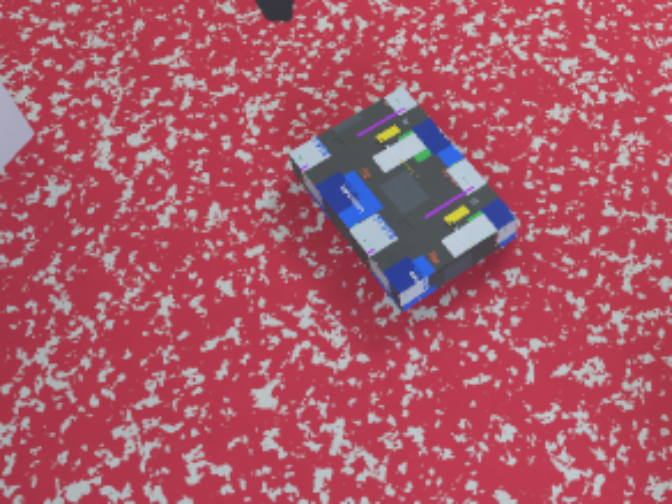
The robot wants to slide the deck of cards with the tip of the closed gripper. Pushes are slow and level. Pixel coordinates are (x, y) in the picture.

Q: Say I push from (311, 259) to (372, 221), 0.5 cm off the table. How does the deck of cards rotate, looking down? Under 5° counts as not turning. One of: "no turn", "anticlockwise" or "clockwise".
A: no turn
